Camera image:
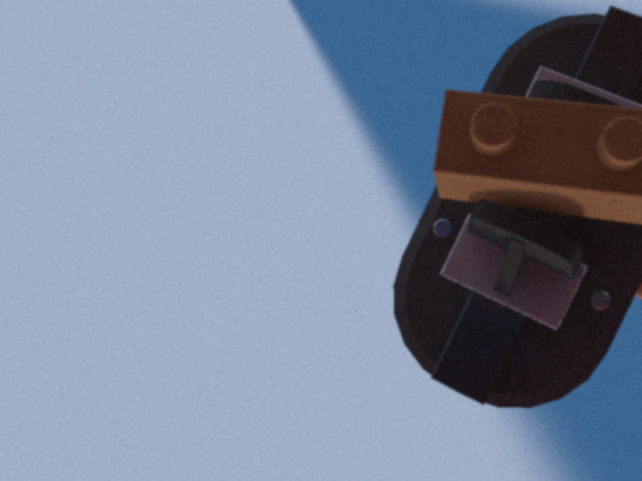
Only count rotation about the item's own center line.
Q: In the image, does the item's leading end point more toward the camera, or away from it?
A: Toward

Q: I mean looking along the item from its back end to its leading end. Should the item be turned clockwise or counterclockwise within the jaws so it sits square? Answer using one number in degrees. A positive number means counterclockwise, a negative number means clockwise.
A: 17.1
